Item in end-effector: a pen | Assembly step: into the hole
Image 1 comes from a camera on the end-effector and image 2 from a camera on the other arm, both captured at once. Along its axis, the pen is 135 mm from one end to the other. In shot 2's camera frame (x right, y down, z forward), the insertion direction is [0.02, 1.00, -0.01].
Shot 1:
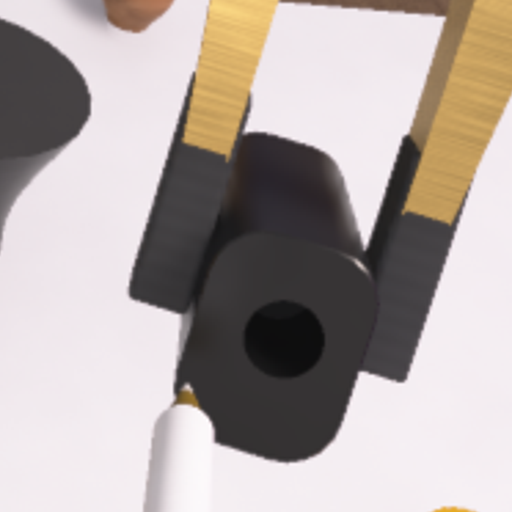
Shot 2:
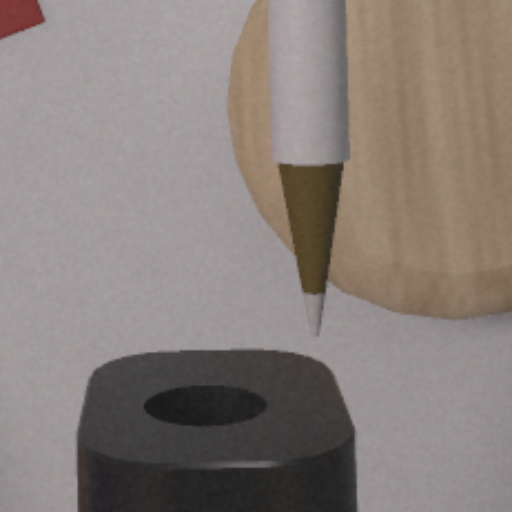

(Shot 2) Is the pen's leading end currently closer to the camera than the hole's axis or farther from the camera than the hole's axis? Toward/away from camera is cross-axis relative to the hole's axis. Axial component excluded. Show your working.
Shot 2: leading end at [315, 335], hole at [205, 404]
Shot 1: leading end at [186, 386], hole at [283, 339]
Let g be the gap along the axis, d the offset away from shot 2's camera, and s the offset to the right in shot 2
s ≈ 10.6 mm
In shot 2 it looks 6.3 mm out along the axis: 0.95 g + 0.31 d - 0.01 s = 6.3
In shot 1 it looks 5.3 mm out along the axis: 0.32 g + 0.86 d - 0.41 s = 5.3
Solving: g = 3.5 mm, d = 9.9 mm
Answer: Farther
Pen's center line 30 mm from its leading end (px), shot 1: [180, 473]
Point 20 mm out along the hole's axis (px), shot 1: [288, 390]
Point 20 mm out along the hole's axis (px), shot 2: [199, 186]
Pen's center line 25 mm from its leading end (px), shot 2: [308, 81]
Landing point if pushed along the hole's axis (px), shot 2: [316, 370]
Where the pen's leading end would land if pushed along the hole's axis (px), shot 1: [187, 377]
